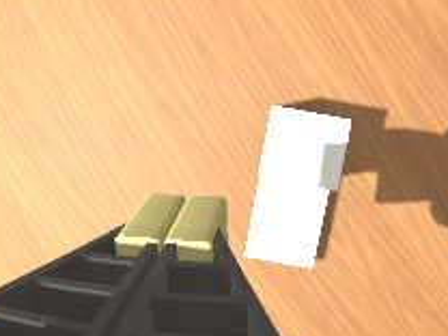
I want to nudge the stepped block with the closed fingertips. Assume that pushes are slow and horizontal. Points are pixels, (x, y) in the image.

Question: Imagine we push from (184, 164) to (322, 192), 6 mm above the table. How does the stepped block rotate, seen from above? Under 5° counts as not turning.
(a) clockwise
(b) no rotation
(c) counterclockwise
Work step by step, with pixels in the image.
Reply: In the image, it goes mostly right.
The center of mass is at (297, 168).
The push's line passes below the center of mass.
Pushing right, below the center of mass, turns it counterclockwise.
Answer: c
